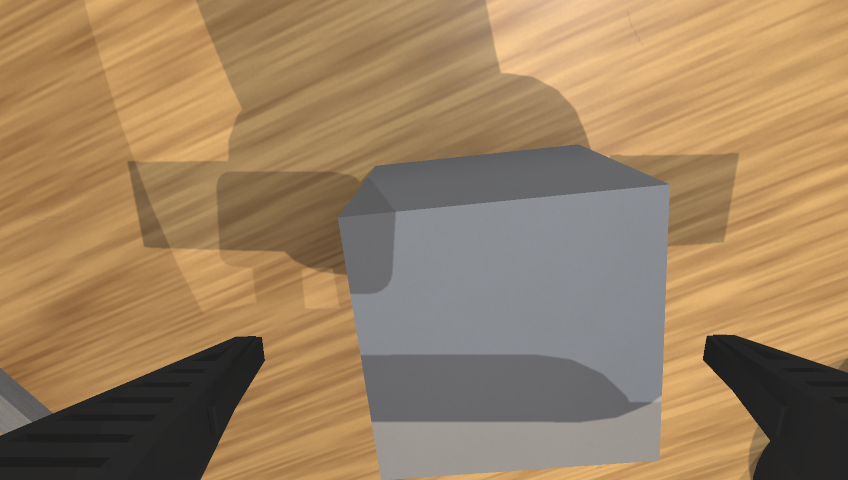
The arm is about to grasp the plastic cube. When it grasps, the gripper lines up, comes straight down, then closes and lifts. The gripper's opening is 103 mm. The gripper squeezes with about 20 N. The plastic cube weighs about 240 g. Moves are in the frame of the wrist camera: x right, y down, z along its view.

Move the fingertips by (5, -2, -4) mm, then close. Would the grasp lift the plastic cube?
Yes.
